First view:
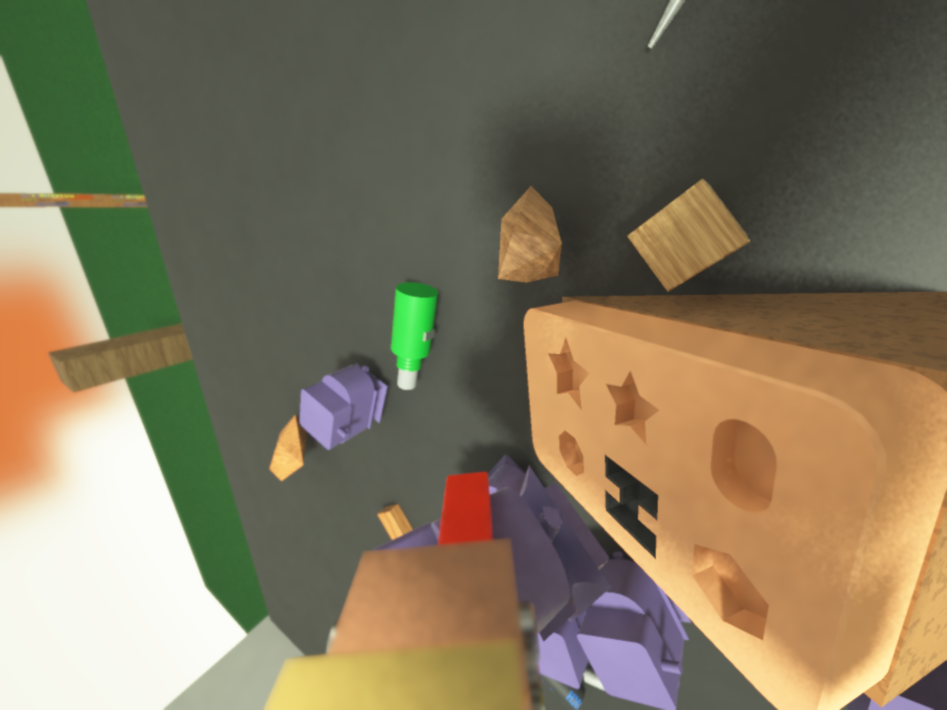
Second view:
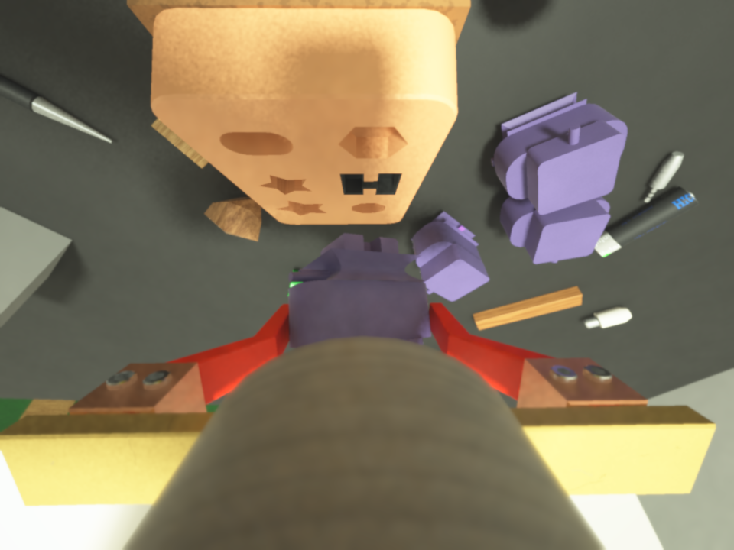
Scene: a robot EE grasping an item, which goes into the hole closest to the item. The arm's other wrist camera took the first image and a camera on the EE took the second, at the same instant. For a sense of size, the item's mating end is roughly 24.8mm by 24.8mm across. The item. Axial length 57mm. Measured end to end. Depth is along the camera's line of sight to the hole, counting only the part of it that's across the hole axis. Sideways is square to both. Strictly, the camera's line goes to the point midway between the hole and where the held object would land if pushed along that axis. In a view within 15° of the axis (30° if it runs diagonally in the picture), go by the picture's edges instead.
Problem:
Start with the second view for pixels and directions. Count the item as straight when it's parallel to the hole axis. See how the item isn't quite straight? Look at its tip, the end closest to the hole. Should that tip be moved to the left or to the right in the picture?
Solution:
Right

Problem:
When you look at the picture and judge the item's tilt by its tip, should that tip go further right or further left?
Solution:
The tip should go further right.

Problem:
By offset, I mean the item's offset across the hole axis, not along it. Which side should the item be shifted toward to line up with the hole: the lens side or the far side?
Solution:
the far side

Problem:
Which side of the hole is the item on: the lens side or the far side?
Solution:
the lens side

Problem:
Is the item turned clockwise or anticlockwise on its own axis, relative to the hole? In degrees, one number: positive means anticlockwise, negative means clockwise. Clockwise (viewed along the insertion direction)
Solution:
-28.3

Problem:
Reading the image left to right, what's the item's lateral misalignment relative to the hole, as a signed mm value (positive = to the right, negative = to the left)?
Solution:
-6.0 mm

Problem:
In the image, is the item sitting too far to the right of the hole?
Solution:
No

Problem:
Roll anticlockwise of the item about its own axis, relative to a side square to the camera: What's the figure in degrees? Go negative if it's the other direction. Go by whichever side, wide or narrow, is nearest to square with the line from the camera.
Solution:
-28.2

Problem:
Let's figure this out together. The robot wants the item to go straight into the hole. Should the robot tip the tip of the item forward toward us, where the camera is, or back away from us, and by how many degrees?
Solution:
Forward toward us, 7.0 degrees.

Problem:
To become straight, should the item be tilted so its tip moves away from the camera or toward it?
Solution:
It should be tilted so its tip moves toward the camera.

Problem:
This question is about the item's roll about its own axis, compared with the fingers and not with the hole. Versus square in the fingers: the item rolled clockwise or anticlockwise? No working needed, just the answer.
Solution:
clockwise

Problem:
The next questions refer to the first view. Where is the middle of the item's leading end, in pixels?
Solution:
(571, 533)

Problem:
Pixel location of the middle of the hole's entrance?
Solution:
(628, 503)

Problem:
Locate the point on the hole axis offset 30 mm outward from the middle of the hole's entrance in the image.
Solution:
(556, 531)

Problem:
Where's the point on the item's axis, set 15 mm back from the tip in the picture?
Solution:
(532, 556)

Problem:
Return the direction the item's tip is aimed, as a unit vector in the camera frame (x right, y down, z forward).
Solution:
[0.88, -0.28, 0.37]

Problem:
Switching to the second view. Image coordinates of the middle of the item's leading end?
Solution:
(357, 244)

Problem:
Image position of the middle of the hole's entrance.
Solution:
(370, 185)

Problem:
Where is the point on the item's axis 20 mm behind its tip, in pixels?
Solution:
(360, 289)

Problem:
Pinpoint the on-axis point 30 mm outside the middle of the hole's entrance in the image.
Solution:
(371, 248)

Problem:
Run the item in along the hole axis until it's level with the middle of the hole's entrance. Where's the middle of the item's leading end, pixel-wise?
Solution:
(357, 178)

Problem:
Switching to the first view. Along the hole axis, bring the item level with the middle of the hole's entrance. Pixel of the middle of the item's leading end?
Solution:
(646, 504)

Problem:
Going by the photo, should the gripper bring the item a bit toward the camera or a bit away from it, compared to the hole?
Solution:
A bit away from the camera, 10.2 mm.
